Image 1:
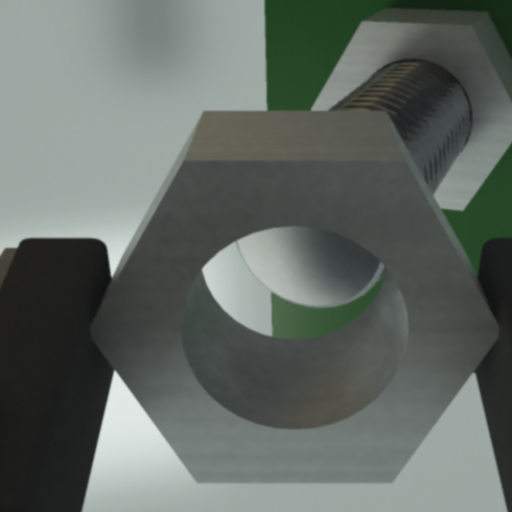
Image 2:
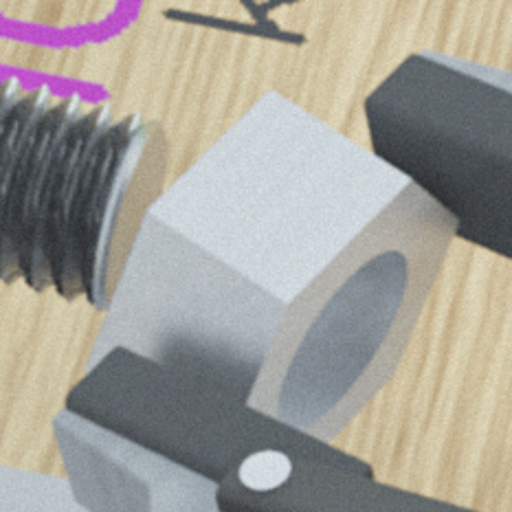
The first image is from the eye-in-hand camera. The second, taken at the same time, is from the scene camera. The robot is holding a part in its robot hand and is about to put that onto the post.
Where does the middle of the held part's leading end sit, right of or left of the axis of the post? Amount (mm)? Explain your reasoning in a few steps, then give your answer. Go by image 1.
Leading end at (294, 255), post at (306, 233)
Gap along the axis ≈ 7.3 mm
Pushed straight on, it lands at (316, 230)
Its miss has a component of 9.6 px right
Scale that way ≈ 8.31 px/mm
Offset = 9.6 / 8.31 = 1.2 mm
=> Right, 1.2 mm
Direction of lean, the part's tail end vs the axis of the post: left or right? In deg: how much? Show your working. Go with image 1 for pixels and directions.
Leading end at (294, 255)
10 mm back along its center line: (294, 296)
If it were straight, that would be at (259, 294)
The difference has a component of 33.2 px right
At about 9.77 px/mm, that's 33.2 / 9.77 = 3.4 mm
Its tail end leans asin(3.4 / 10) = 20° that way, so its leading end points left
=> Right, 20 degrees
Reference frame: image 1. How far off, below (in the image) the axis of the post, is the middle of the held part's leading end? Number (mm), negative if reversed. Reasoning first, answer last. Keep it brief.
Leading end at (294, 255), post at (306, 233)
Gap along the axis ≈ 7.3 mm
Pushed straight on, it lands at (316, 230)
Its miss has a component of 4.3 px up in the image
Scale that way ≈ 8.06 px/mm
Offset = 4.3 / 8.06 = 0.5 mm
=> -0.5
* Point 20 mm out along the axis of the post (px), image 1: (237, 309)
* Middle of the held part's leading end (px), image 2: (204, 250)
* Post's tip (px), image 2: (137, 217)
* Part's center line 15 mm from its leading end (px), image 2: (326, 330)
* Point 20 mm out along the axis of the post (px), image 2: (333, 272)
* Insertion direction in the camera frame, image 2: [-0.94, -0.29, 0.20]
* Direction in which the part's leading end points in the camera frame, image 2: [-0.76, -0.54, 0.35]
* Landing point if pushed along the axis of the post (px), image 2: (133, 229)
